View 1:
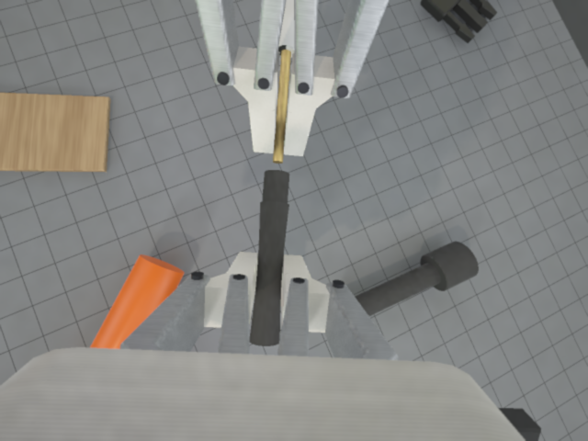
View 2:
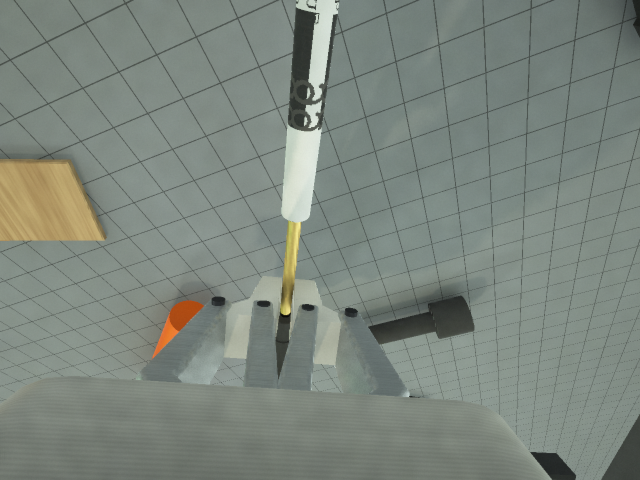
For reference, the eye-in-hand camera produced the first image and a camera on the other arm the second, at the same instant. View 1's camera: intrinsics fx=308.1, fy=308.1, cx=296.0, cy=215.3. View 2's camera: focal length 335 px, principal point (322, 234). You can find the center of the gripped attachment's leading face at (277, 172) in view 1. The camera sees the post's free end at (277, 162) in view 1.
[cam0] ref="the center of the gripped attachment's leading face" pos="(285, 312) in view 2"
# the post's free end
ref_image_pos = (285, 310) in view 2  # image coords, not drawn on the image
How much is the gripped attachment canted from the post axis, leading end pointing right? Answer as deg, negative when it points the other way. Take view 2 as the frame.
0
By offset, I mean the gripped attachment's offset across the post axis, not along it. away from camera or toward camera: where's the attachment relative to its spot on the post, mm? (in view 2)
away from camera, 2.1 mm
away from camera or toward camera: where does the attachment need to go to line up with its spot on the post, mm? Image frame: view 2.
toward camera, 2.1 mm
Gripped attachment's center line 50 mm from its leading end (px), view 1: (269, 275)
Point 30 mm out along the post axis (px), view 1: (273, 223)
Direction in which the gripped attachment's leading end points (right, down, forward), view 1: [0.07, -0.99, 0.10]
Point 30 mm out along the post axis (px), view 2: (281, 344)
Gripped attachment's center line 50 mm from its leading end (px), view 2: (280, 364)
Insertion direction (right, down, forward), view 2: [0.13, -0.75, -0.64]
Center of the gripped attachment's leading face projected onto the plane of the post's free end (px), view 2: (286, 306)
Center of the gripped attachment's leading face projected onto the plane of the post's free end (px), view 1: (277, 163)
